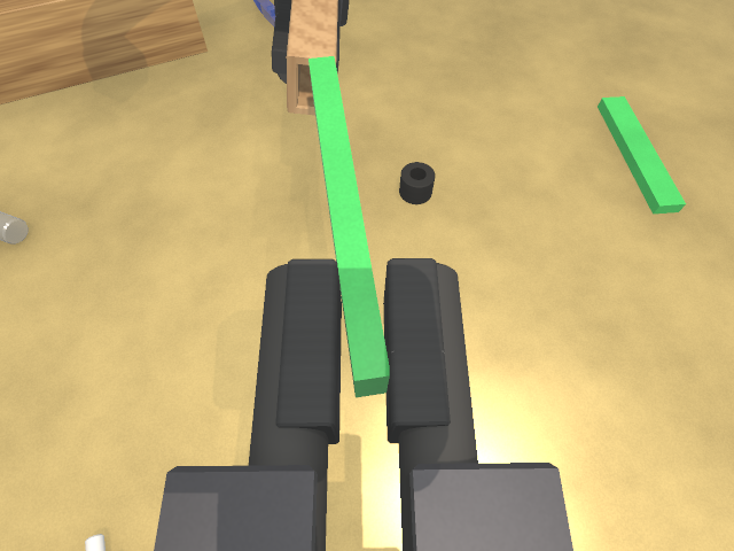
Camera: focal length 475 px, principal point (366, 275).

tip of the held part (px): (323, 79)
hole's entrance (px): (310, 88)
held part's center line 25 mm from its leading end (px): (334, 147)
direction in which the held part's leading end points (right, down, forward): [-0.15, -0.89, 0.44]
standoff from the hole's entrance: 0.3 cm
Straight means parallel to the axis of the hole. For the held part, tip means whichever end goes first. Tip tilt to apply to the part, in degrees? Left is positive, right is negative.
-8.2°
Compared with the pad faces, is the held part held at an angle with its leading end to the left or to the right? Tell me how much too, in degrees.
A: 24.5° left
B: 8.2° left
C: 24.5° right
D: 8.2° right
B
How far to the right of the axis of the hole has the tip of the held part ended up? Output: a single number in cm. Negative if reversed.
0.4
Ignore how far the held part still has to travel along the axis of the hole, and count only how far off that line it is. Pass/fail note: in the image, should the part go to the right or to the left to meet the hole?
To the left
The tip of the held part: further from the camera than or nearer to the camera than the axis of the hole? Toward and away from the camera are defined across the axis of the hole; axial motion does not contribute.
nearer
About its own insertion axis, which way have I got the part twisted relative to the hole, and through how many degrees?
Counterclockwise, through 7.7 degrees.
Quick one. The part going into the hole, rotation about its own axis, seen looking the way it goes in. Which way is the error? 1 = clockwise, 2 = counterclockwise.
2
